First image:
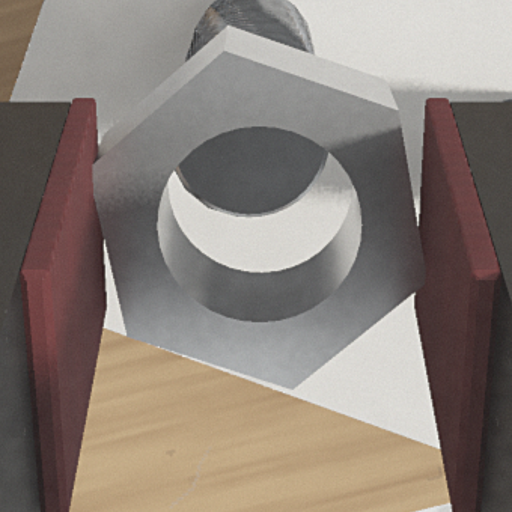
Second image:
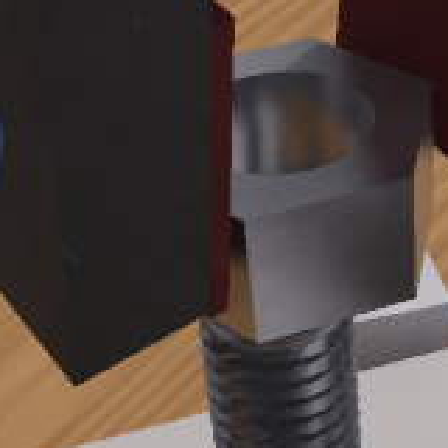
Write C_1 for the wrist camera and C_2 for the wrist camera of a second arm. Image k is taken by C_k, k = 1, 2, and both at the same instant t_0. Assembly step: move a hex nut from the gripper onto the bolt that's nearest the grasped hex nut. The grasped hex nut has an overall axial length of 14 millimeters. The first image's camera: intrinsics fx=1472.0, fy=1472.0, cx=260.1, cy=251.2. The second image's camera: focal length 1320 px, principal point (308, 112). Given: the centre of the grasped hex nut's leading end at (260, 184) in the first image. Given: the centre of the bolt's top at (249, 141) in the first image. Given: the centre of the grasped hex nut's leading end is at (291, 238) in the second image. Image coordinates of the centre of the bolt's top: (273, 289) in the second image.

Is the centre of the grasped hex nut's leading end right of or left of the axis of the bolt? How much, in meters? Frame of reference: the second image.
right, 0.0022 m
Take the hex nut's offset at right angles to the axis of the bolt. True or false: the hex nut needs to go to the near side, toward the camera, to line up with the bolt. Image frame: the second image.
False
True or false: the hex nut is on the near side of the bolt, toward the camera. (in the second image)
True
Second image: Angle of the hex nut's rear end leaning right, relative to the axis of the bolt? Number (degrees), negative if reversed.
0
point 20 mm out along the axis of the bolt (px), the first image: (247, 194)
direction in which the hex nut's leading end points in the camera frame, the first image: [0.00, -0.30, 0.95]
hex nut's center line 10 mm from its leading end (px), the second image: (284, 152)
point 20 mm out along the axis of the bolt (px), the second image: (256, 120)
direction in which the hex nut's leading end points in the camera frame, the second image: [0.06, 0.84, 0.54]
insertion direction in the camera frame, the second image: [0.06, 0.84, 0.54]
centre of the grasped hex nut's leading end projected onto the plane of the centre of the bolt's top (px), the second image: (296, 296)
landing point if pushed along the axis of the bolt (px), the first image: (260, 165)
